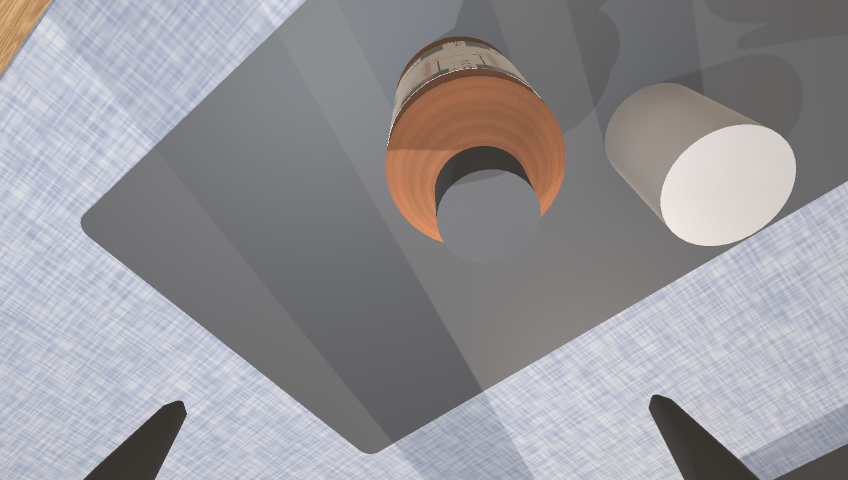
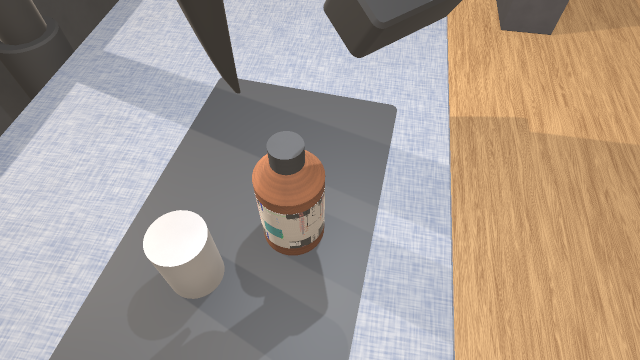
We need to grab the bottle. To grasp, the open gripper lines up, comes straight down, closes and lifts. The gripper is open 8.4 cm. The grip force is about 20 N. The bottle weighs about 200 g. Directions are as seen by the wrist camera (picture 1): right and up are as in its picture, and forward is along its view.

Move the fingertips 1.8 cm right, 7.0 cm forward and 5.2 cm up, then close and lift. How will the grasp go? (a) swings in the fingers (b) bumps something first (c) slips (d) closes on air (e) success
e

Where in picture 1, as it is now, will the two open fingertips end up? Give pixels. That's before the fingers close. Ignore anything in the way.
[343, 171] and [611, 168]
